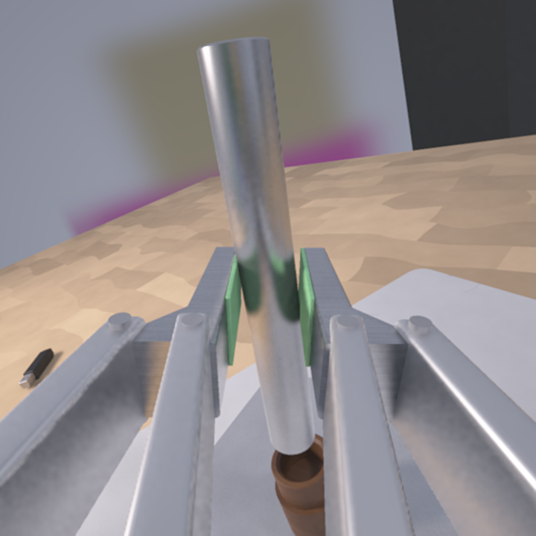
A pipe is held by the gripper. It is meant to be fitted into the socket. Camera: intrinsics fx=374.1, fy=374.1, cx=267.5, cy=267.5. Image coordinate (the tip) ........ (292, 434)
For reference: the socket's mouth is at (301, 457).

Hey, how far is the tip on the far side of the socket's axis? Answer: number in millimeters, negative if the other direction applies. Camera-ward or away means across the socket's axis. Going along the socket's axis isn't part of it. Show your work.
Tip at (292, 434), socket at (301, 457)
Gap along the axis ≈ 13.5 mm
Pushed straight in, it lands at (300, 457)
Its miss has a component of 0.1 px to the far side
Scale that way ≈ 2.09 px/mm
Offset = 0.1 / 2.09 = 0.0 mm
Final answer: 0.0

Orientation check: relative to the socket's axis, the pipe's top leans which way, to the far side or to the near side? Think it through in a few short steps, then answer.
Tip at (292, 434)
50 mm back along its center line: (276, 329)
If it were straight, that would be at (254, 331)
The difference has a component of 4.5 px to the near side
At about 1.57 px/mm, that's 4.5 / 1.57 = 2.9 mm
Its top leans asin(2.9 / 50) = 3° that way, so its tip points to the far side
Final answer: Near side

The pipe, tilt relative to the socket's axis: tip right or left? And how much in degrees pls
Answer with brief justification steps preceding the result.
Tip at (292, 434)
50 mm back along its center line: (276, 329)
If it were straight, that would be at (254, 331)
The difference has a component of 21.3 px right
At about 2.95 px/mm, that's 21.3 / 2.95 = 7.2 mm
Its top leans asin(7.2 / 50) = 8° that way, so its tip points left
Final answer: Left, 8°
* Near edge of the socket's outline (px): (308, 477)
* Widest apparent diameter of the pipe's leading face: 45 px
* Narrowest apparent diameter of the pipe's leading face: 37 px
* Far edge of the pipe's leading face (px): (286, 417)
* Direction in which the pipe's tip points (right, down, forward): [0.13, 0.90, 0.42]
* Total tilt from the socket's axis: 9°
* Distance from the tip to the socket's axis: 0.1 mm
